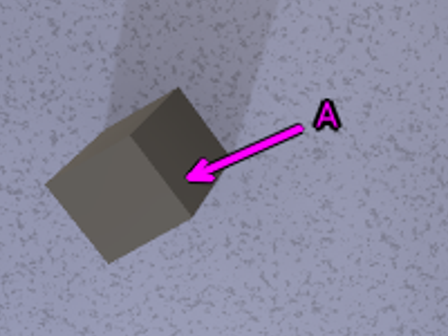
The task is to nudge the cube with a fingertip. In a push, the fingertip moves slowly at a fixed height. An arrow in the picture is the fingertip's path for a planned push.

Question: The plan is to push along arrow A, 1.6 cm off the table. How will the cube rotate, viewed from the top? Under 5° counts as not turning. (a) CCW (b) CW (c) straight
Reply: b

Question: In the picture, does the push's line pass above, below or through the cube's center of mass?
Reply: Below it

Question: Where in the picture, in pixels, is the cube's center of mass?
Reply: [145, 170]

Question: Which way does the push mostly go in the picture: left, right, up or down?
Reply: left

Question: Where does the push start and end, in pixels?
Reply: From [299, 128] to [191, 177]
